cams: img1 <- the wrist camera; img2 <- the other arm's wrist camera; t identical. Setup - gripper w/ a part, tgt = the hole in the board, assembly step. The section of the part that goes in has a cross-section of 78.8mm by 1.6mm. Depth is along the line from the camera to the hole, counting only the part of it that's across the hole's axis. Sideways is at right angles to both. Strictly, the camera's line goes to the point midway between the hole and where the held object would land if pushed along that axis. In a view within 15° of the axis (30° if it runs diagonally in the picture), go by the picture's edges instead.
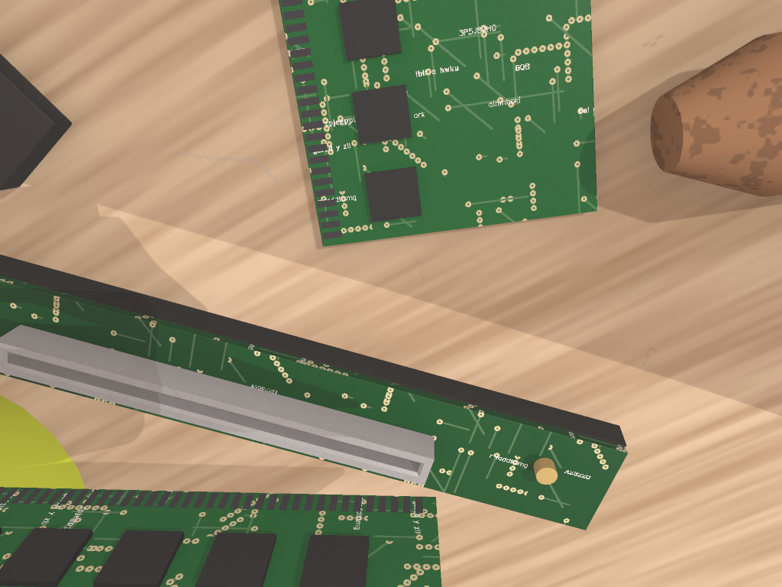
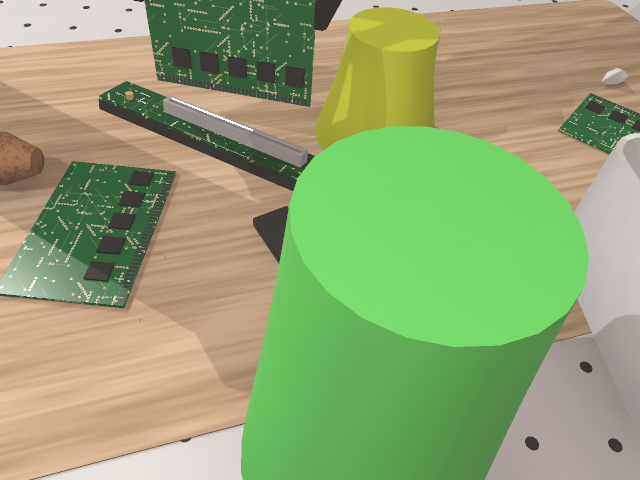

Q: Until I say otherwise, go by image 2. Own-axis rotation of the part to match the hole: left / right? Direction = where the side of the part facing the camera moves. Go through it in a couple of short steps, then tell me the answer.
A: Across its leading end, its midline runs from (161, 80) to (306, 105)
Matched to the hole, that would run from (172, 71) to (299, 116)
So it's rolled about 15° right
So: left
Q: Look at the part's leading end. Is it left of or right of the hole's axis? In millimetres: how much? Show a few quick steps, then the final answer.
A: Leading end at (233, 92), hole at (232, 124)
Gap along the axis ≈ 13.8 mm
Pushed straight in, it lands at (233, 117)
Its miss has a component of 0.6 px right
Scale that way ≈ 1.98 px/mm
Offset = 0.6 / 1.98 = 0.3 mm
So: 0.3 mm right
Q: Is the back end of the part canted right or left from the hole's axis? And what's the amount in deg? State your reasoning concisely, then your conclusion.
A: Leading end at (233, 92)
30 mm back along its center line: (229, 33)
If it were straight, that would be at (232, 33)
The difference has a component of 2.5 px left
At about 2.23 px/mm, that's 2.5 / 2.23 = 1.1 mm
Its back end leans asin(1.1 / 30) = 2° that way, so its leading end points right
So: 2° left
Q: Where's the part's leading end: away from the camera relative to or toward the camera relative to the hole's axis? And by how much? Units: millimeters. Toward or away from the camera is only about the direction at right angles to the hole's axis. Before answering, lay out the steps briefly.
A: Image 2: leading end at (233, 92), hole at (232, 124)
Image 1: leading end at (201, 494), hole at (215, 415)
Let g be the gap along the axis, d the offset away from image 2's camera, and s the offset to the right in image 2
s ≈ 0.3 mm
In image 2 it looks 15.1 mm out along the axis: 0.84 g + 0.54 d = 15.1
In image 1 it looks 4.9 mm across the axis (right is positive): 0.79 d - 0.62 s = 4.9
Solving: g = 13.8 mm, d = 6.4 mm
So: 6.4 mm away
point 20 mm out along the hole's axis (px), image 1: (169, 490)
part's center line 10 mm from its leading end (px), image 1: (178, 540)
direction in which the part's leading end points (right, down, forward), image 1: [0.03, -0.35, 0.93]
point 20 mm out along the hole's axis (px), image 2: (232, 88)
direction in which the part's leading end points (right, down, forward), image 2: [-0.06, 0.70, 0.71]
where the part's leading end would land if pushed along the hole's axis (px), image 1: (229, 443)
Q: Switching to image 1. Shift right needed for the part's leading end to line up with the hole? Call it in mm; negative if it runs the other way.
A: -4.8
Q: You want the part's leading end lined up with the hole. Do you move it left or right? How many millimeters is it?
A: 4.8 mm left
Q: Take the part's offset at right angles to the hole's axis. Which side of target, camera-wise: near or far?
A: Far.
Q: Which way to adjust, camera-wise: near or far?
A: Near.
